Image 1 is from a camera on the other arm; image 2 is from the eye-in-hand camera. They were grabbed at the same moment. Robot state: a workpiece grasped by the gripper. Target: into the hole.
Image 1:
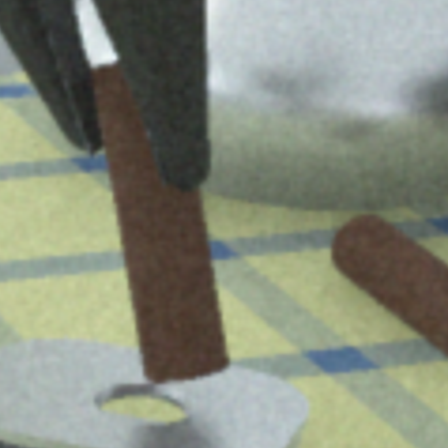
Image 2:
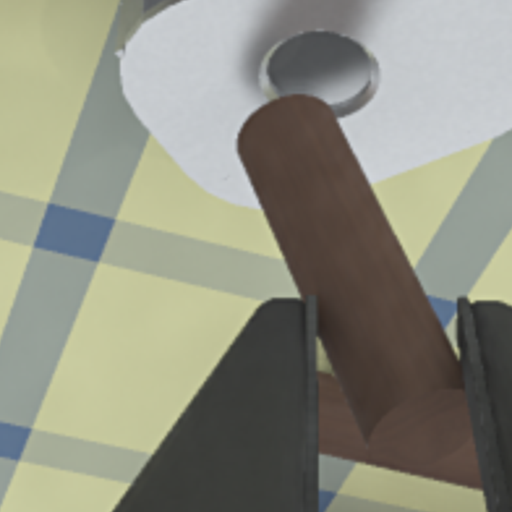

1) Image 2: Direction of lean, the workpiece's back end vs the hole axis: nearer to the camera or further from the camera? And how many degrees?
nearer, 1°
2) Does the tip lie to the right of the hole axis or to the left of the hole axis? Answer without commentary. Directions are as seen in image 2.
left
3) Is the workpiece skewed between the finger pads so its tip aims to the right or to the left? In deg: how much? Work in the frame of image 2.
left, 19°
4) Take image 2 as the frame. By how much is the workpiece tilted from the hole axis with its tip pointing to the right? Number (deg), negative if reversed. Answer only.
-19
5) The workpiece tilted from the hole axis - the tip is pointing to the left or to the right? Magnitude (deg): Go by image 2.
left, 19°
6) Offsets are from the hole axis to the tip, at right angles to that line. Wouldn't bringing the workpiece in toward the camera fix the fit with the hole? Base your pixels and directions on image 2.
Yes
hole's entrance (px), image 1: [143, 403]
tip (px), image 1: [187, 372]
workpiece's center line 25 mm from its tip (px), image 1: [153, 177]
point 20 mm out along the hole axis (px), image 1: [155, 256]
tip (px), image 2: [286, 135]
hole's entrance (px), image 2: [319, 77]
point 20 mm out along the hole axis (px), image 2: [319, 219]
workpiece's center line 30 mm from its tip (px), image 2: [387, 348]
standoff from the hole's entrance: 4.6 mm
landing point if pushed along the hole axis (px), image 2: [286, 104]
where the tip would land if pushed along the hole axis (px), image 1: [184, 405]
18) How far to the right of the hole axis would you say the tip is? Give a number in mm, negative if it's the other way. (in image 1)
5.1
